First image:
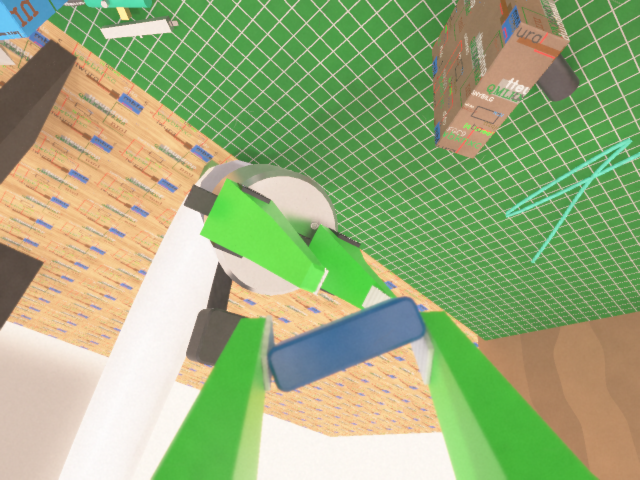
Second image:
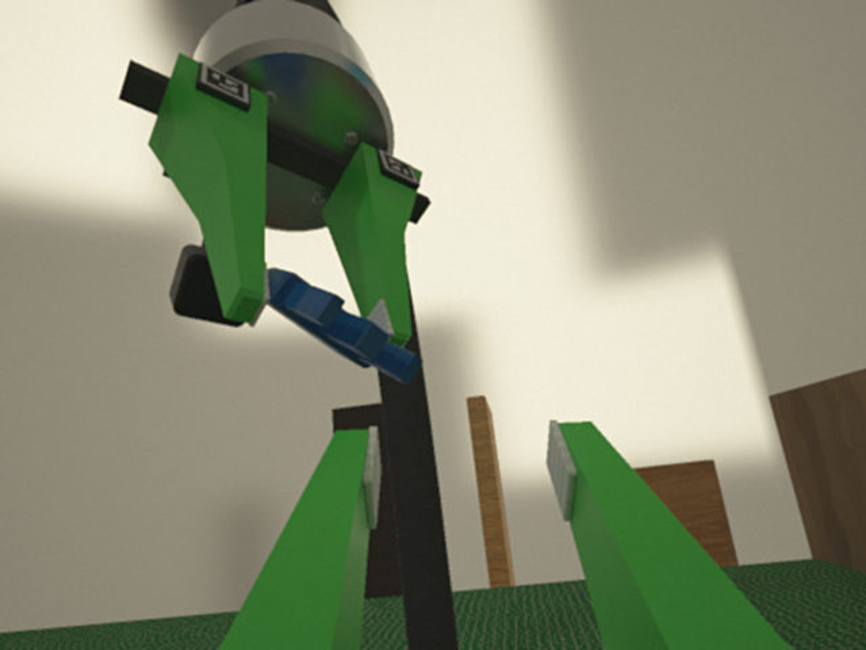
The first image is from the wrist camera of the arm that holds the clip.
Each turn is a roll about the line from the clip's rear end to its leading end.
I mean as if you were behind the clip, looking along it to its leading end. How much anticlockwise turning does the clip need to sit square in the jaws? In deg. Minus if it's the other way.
-19

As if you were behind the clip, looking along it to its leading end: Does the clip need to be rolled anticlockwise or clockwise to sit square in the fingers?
clockwise

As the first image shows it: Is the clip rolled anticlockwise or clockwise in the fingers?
anticlockwise

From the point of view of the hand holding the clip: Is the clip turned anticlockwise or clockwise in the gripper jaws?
anticlockwise
